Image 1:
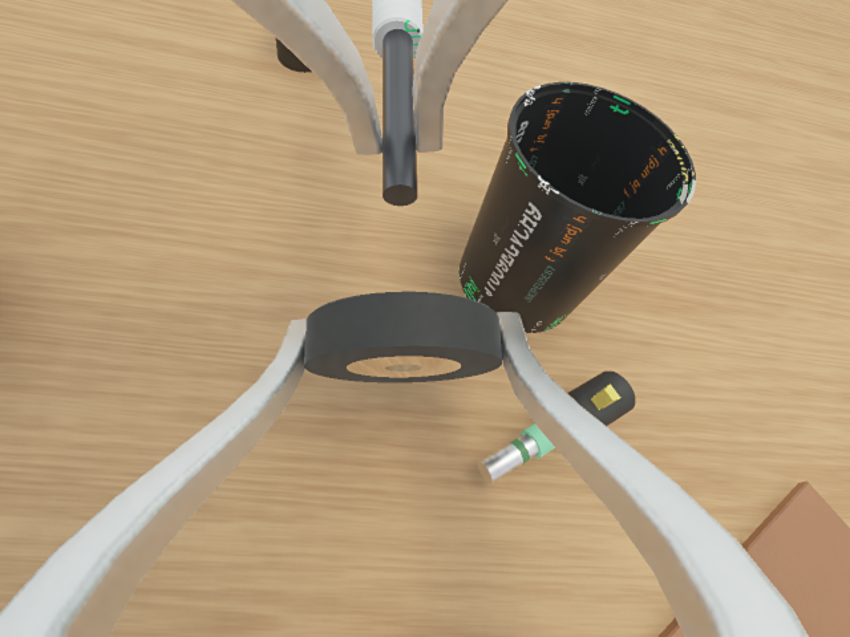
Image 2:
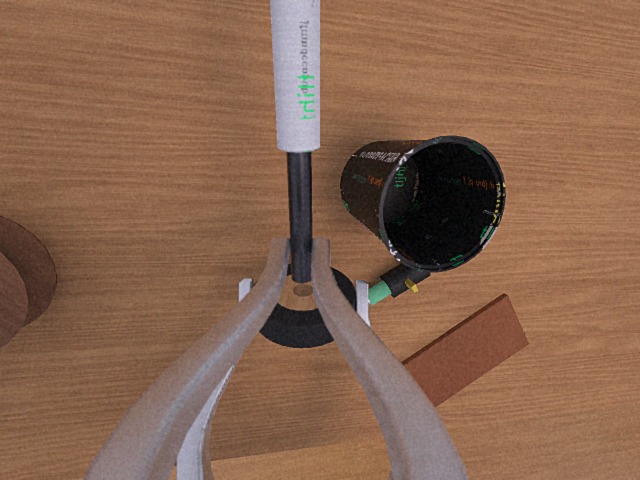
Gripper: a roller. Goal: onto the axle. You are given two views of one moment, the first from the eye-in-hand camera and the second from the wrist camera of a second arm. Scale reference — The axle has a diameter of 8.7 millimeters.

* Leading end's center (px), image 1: (403, 322)
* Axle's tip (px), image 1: (400, 195)
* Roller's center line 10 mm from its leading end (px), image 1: (404, 357)
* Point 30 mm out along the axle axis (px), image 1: (401, 309)
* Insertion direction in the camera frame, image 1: [-0.03, -0.93, 0.36]
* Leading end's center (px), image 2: (303, 290)
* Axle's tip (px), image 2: (302, 277)
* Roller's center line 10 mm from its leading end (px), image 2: (303, 305)
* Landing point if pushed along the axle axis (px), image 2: (302, 248)
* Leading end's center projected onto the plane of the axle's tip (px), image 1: (402, 249)
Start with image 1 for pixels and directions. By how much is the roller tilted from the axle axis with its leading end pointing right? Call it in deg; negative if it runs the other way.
0
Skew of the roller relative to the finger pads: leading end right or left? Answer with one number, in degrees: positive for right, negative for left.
0
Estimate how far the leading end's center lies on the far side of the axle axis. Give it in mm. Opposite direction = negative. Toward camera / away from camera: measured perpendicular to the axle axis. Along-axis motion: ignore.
+26
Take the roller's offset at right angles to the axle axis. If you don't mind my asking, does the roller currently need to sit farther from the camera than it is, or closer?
closer
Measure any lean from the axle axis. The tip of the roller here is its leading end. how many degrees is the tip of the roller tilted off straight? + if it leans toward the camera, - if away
+4°
